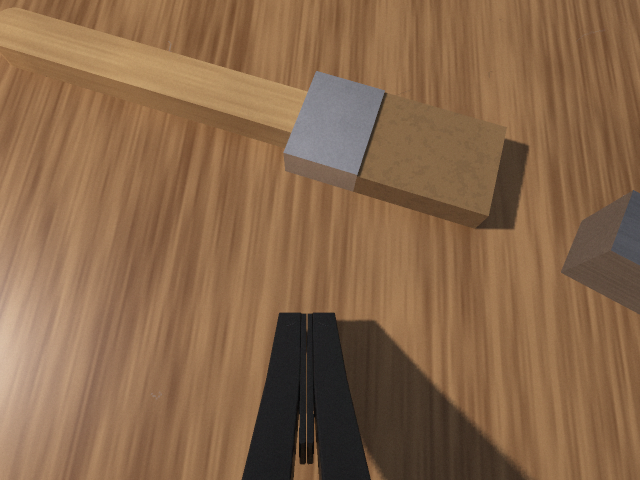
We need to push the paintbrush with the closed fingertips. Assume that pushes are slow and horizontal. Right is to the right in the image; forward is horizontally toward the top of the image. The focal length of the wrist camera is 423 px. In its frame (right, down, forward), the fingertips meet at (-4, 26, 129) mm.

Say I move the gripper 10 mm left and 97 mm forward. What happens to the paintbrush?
It slides, and turns counterclockwise by about 20° (seen from above).
